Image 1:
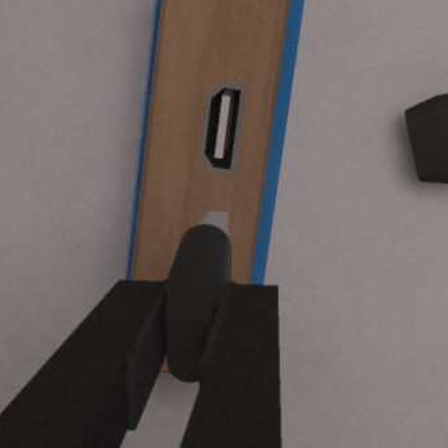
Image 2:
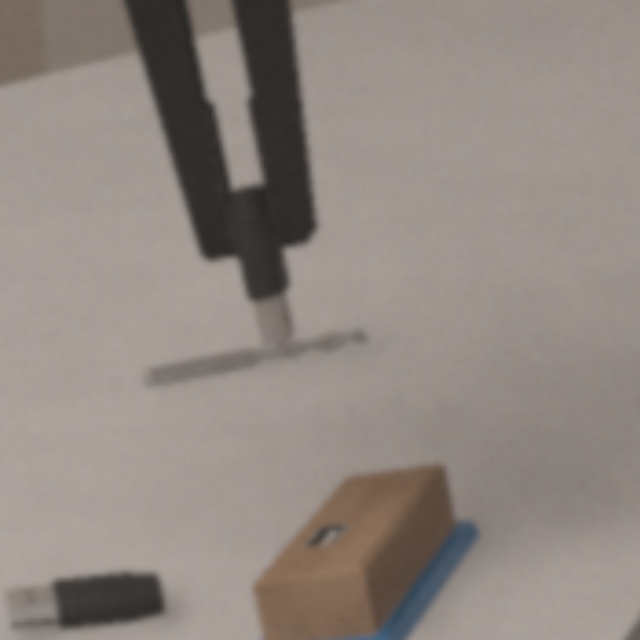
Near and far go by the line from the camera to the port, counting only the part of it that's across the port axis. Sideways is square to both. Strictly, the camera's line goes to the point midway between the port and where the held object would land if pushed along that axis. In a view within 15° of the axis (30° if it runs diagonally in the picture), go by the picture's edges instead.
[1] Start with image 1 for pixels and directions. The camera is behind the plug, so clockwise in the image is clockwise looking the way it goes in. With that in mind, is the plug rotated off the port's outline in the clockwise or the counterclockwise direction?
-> It's rotated off in the counterclockwise direction.

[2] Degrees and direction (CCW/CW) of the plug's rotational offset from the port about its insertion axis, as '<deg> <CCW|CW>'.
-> 7 CCW

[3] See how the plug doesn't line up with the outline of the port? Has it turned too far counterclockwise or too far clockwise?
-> counterclockwise

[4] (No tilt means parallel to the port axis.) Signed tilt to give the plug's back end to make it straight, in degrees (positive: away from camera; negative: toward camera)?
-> -2°

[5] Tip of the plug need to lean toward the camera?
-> No

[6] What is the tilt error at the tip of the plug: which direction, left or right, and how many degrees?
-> Left, 2°

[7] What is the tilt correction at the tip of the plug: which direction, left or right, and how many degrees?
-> Right, 2°

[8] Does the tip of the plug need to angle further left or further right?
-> Further right

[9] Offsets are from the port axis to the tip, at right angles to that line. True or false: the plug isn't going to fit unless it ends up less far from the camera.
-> True

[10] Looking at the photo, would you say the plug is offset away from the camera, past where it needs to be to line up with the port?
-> Yes

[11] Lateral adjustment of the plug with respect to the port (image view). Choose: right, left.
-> Left
